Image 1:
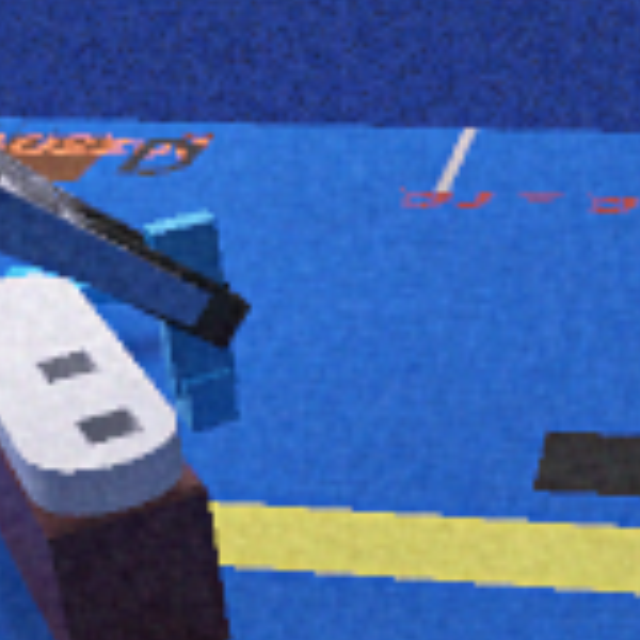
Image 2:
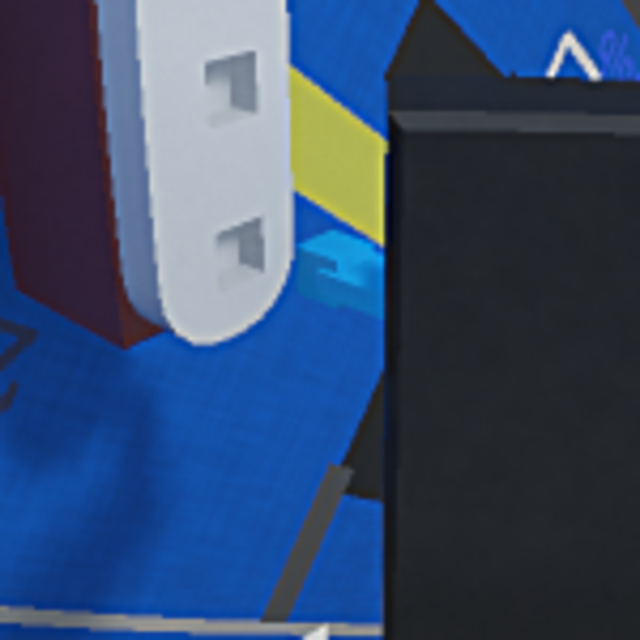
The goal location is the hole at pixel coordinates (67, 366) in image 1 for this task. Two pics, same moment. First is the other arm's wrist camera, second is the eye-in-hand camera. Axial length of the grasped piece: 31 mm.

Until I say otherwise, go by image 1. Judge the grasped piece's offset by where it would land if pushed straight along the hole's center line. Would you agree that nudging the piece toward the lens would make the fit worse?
Yes
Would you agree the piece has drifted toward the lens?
Yes
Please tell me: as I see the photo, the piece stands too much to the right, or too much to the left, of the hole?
Too much to the right
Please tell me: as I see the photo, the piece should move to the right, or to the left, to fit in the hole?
To the left
